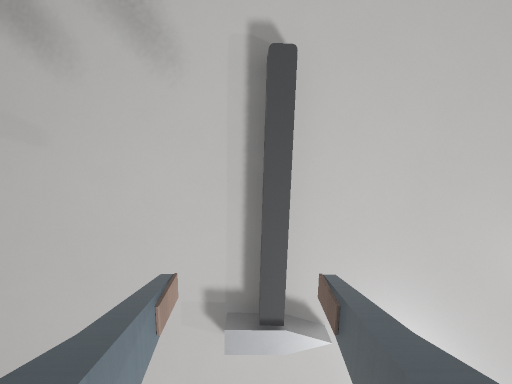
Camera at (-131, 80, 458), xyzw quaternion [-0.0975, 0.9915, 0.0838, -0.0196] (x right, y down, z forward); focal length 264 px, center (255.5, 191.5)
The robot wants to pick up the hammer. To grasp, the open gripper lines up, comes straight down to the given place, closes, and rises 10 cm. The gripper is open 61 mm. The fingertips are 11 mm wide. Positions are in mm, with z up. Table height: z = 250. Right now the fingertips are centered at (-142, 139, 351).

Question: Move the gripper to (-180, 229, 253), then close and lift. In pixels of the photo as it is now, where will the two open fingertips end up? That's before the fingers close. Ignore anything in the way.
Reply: (236, 328) and (307, 328)

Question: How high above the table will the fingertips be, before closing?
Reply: 3 mm

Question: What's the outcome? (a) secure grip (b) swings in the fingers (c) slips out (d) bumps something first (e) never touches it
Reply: d

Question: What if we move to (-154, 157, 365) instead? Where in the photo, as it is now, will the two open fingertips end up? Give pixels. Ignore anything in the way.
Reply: (191, 350) and (343, 349)
